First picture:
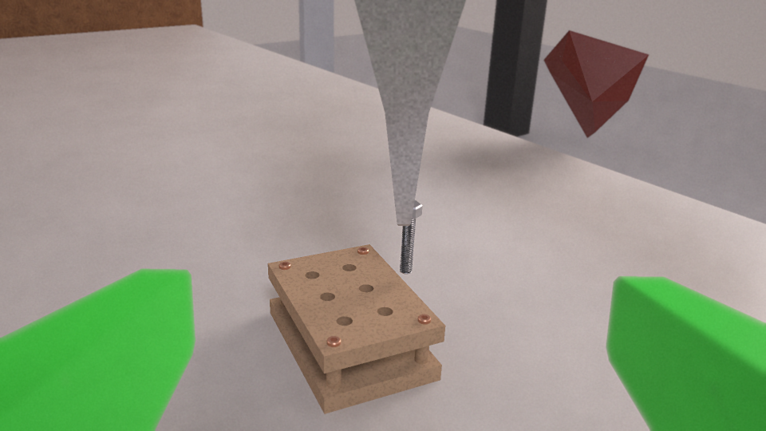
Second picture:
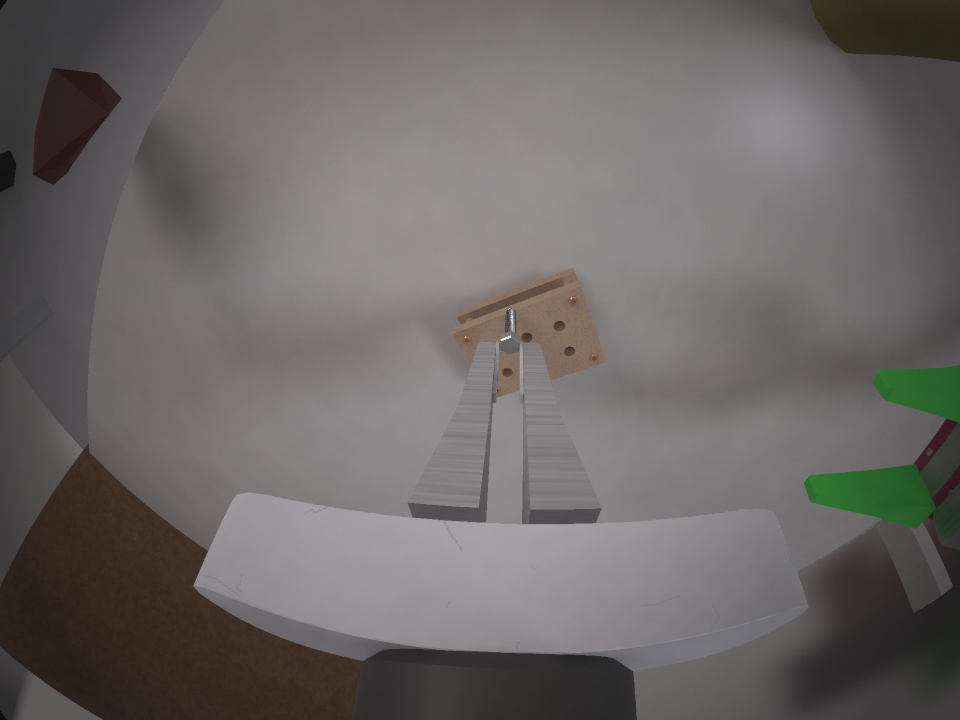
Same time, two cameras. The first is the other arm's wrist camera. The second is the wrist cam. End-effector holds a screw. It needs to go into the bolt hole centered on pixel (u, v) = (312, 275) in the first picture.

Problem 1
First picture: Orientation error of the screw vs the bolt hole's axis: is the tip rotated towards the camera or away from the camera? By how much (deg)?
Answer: Towards, 1°

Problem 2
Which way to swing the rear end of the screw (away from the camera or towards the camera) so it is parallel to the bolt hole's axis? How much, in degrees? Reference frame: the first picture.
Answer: Towards, 1°

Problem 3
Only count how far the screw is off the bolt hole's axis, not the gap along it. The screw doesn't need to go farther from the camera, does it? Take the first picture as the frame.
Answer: Yes, it does.
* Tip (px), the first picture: [405, 271]
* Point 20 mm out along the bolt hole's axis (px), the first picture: [311, 229]
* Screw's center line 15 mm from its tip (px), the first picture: [408, 236]
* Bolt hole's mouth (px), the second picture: [507, 372]
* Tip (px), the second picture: [511, 312]
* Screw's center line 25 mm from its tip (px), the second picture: [509, 341]
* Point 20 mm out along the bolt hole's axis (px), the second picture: [506, 397]
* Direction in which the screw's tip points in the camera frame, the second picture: [0.06, -0.56, 0.83]
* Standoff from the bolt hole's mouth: 3.5 mm
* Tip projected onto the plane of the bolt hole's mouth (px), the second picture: [511, 309]
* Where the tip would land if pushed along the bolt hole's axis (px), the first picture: [405, 278]

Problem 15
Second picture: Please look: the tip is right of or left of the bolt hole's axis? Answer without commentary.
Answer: Right
